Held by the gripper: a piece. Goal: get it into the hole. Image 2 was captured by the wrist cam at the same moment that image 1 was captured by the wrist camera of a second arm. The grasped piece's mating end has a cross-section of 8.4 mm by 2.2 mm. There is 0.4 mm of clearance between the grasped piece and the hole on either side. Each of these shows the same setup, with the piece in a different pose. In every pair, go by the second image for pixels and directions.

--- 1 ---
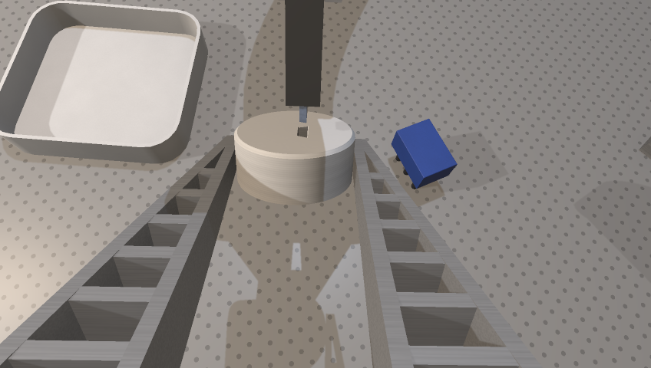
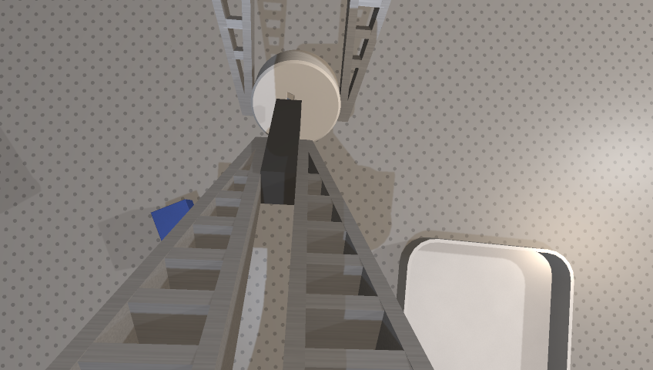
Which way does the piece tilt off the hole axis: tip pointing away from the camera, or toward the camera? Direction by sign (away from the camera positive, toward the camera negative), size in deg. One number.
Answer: 0

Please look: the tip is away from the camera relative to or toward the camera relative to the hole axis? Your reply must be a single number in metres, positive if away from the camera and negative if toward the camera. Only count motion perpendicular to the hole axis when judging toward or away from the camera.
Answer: -0.0001

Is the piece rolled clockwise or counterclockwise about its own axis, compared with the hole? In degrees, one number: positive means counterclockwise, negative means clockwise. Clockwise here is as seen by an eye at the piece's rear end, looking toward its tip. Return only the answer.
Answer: 0
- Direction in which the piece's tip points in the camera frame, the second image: [-0.02, -0.55, 0.83]

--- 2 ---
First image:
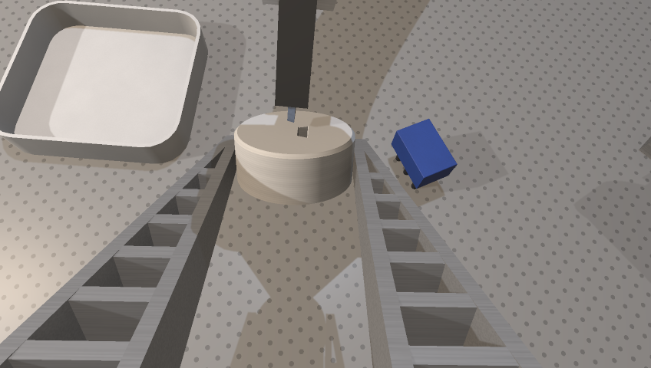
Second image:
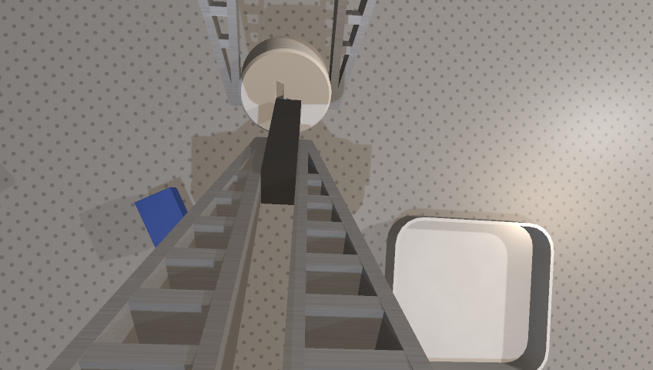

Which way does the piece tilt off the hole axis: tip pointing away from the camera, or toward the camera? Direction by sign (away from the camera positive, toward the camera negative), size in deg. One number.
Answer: 4

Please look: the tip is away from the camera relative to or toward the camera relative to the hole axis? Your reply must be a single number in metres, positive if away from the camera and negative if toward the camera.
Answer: 0.0049

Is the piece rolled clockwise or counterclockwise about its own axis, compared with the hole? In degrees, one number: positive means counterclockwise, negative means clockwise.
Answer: 0
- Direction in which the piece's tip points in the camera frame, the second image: [-0.03, -0.55, 0.83]

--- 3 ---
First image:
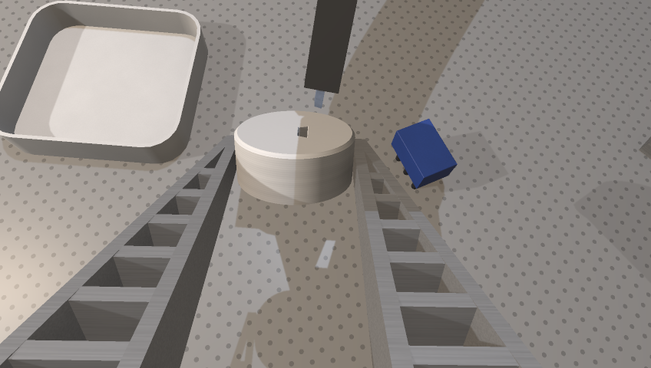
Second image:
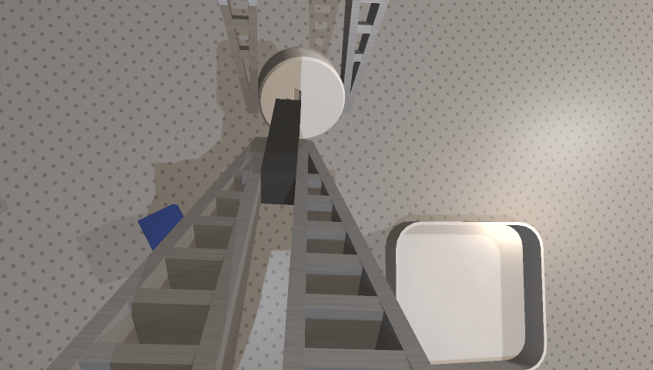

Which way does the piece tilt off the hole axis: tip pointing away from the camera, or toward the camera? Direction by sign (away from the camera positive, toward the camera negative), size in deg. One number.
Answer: 2

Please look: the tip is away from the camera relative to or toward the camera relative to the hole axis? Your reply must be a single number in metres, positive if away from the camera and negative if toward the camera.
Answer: -0.0013

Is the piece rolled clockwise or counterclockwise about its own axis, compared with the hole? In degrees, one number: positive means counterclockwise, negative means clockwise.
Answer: 0
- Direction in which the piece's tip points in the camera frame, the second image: [-0.03, -0.55, 0.83]

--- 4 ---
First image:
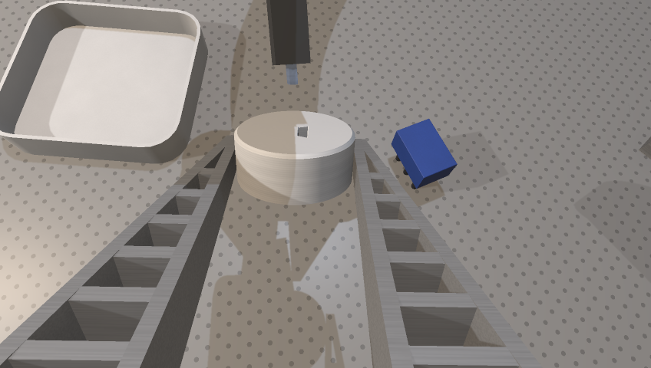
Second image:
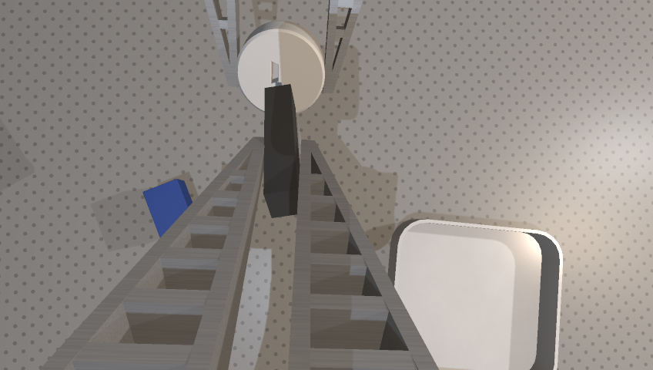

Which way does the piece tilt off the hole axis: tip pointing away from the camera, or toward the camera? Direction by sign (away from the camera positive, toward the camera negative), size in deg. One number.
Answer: -11

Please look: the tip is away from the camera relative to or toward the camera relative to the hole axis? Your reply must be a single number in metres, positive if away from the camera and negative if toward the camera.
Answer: 0.0010

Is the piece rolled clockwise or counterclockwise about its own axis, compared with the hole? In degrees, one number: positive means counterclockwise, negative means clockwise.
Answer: 12
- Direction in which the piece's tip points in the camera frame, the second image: [-0.10, -0.73, 0.68]

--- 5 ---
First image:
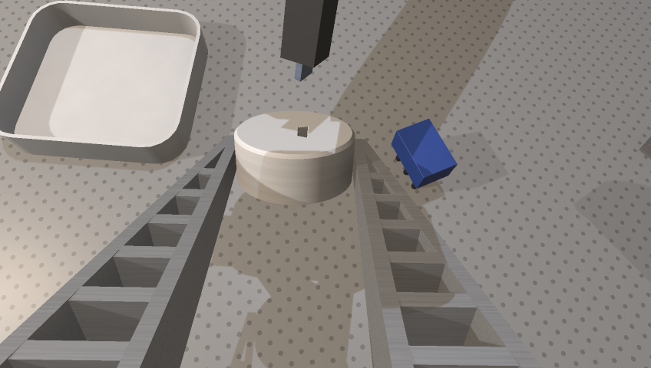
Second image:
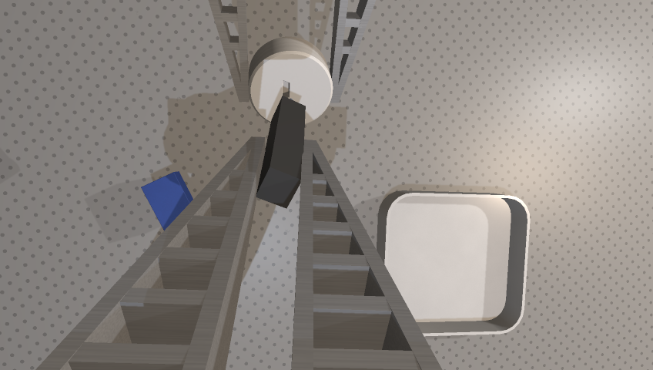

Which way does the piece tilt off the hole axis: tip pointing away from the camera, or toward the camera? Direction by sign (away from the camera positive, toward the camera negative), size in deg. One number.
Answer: 9

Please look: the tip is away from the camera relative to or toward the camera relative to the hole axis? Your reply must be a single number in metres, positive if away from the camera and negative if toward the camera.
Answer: -0.0019

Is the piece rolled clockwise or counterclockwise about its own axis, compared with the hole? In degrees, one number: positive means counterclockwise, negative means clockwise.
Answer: -22
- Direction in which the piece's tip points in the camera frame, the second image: [-0.03, -0.55, 0.83]

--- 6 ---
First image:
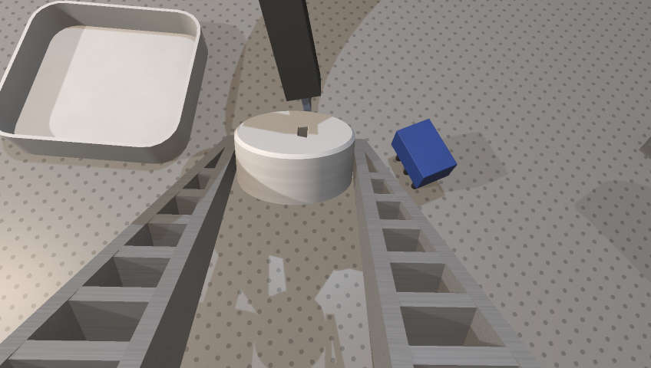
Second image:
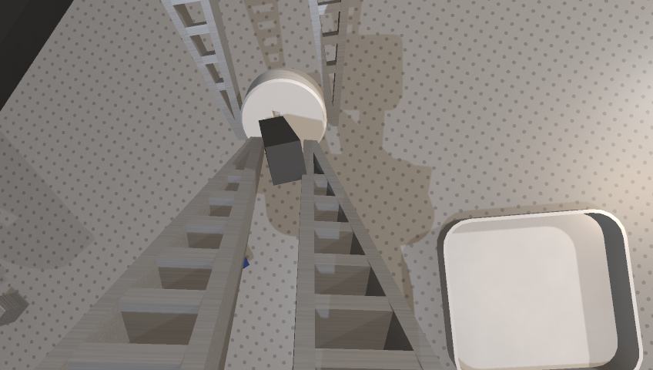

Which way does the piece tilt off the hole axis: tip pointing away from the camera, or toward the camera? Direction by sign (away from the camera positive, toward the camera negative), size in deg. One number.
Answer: 18

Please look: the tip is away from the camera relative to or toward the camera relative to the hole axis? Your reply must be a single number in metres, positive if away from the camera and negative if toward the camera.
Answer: 0.0005

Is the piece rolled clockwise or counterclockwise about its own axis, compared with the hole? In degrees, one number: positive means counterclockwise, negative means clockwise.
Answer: -1
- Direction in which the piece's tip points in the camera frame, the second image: [-0.19, -0.29, 0.94]
